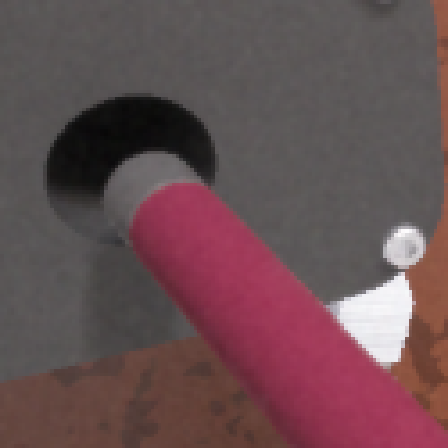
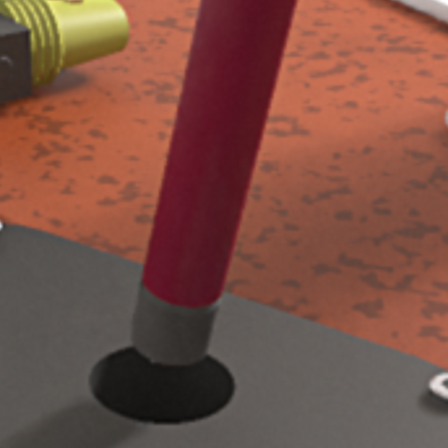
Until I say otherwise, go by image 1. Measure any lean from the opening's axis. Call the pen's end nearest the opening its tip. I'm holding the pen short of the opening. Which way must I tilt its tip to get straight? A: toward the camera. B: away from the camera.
B
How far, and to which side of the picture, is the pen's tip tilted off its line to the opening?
9.9° to the left
